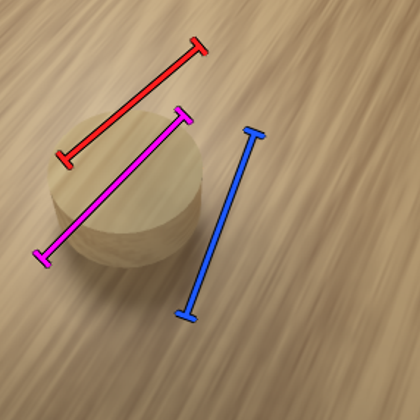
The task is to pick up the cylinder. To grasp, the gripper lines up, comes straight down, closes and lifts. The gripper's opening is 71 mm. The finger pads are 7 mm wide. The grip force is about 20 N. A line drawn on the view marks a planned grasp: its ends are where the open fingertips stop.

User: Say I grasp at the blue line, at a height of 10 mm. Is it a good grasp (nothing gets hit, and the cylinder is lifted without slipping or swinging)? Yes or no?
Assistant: No
